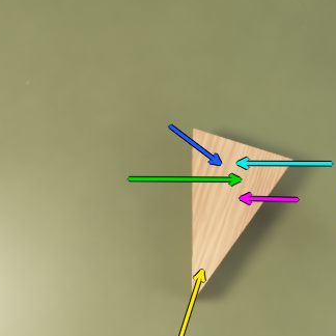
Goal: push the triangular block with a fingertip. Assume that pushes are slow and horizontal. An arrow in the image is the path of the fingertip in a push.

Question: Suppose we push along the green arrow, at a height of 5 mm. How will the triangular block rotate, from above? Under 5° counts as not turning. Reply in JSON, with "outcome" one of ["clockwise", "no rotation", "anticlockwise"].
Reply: {"outcome": "clockwise"}

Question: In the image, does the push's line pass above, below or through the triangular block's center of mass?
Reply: Above it

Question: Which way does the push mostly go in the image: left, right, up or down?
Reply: right

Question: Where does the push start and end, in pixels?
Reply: From [129, 178] to [239, 179]
